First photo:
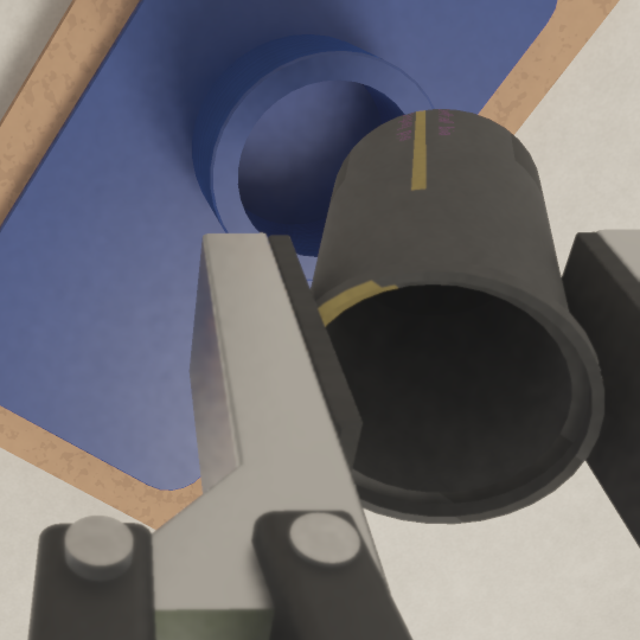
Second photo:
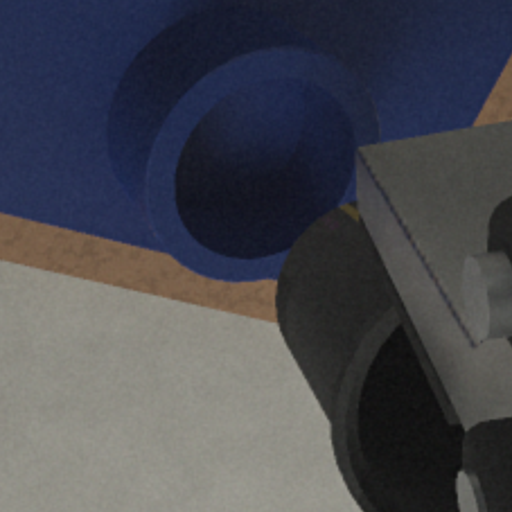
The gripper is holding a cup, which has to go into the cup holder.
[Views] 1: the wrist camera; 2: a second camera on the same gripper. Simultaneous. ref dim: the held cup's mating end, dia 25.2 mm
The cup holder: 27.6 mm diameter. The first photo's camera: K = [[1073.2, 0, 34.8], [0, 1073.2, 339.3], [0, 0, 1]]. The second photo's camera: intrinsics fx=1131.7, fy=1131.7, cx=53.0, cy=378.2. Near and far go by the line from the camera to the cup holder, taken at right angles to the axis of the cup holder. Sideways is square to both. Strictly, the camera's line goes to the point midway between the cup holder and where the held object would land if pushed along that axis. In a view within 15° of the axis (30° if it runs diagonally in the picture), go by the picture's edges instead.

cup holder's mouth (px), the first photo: (327,171)
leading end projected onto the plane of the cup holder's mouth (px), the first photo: (369,153)
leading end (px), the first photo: (433,202)

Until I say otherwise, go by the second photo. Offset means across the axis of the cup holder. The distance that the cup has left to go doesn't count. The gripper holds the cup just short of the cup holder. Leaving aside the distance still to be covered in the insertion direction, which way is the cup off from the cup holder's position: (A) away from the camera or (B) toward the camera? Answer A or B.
A
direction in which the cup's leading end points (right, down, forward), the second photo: [0.02, -0.31, 0.95]
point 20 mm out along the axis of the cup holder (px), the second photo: (326,233)
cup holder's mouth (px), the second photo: (265,172)
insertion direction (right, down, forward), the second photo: [-0.23, -0.54, 0.81]
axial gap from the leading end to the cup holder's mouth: 28 mm
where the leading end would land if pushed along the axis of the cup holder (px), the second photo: (286,205)
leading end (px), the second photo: (375,296)

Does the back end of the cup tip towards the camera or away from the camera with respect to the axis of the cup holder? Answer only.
towards

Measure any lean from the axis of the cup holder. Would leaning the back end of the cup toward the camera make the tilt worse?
Yes
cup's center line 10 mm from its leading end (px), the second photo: (396,316)
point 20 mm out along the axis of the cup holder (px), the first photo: (365,207)

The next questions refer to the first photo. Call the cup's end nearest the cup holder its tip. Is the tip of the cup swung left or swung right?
It's swung right.

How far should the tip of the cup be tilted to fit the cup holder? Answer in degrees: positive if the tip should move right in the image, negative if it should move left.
-18°

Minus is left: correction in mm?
-6 mm

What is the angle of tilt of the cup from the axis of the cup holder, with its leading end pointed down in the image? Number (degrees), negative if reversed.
-11
